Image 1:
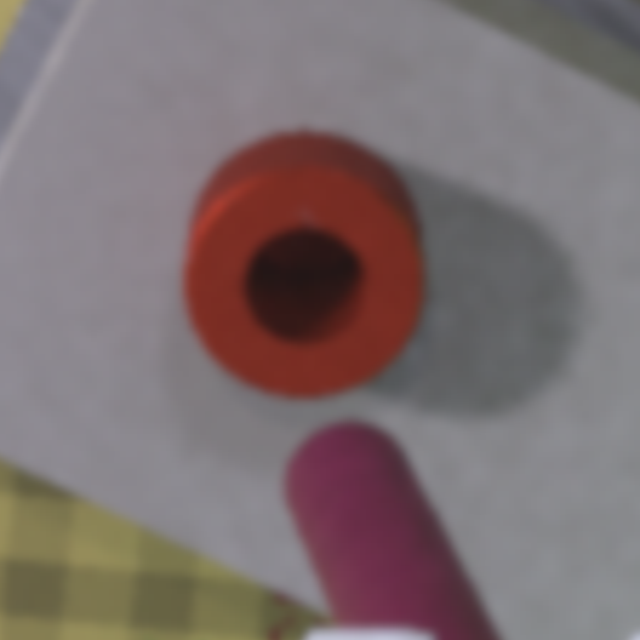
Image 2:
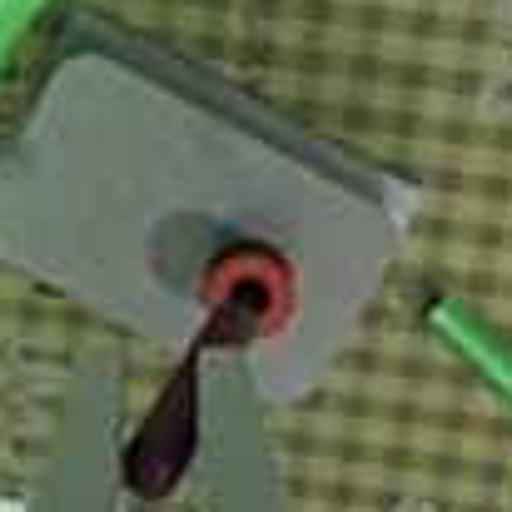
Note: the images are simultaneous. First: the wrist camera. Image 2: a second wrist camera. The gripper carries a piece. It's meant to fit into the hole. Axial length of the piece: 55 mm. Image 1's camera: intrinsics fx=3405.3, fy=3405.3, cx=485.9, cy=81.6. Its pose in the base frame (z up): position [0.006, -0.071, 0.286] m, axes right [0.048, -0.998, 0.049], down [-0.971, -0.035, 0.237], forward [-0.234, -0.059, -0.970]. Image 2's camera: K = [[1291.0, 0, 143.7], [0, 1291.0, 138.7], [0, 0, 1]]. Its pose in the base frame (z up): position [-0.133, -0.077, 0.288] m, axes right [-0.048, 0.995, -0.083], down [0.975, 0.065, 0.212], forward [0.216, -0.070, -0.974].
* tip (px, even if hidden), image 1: (344, 476)
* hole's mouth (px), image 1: (305, 285)
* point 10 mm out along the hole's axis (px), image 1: (304, 333)
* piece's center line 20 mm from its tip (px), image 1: (410, 617)
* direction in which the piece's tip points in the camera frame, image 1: [-0.21, -0.26, 0.94]
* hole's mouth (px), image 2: (249, 298)
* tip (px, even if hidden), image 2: (234, 321)
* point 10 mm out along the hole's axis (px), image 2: (248, 318)
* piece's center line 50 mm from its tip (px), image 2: (158, 454)
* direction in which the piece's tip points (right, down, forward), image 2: [0.24, -0.18, 0.95]
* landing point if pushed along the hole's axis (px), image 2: (236, 273)
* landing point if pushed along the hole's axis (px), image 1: (341, 349)
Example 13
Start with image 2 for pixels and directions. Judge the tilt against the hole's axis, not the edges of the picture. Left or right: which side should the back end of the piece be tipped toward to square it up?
Right
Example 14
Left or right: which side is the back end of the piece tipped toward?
Left
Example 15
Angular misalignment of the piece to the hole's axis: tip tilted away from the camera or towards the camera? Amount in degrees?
away, 2°
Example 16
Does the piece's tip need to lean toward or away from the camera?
It needs to lean toward the camera.
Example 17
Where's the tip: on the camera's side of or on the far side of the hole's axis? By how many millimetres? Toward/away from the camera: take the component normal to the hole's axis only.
camera's side, 4.3 mm
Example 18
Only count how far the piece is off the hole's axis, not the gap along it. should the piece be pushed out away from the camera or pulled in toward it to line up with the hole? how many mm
pushed out away from the camera, 4.3 mm
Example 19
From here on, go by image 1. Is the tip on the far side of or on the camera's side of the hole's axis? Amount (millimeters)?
far side, 4.3 mm
